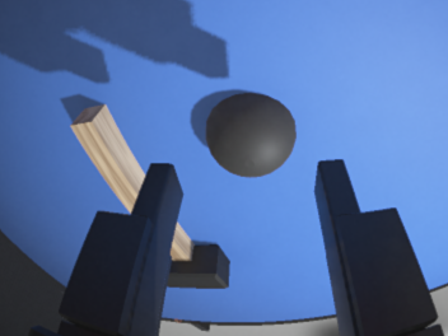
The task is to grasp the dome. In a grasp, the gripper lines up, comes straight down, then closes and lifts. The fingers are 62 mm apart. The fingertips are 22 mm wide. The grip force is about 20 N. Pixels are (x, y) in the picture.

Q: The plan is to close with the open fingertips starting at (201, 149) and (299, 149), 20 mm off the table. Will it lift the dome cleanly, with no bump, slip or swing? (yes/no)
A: no
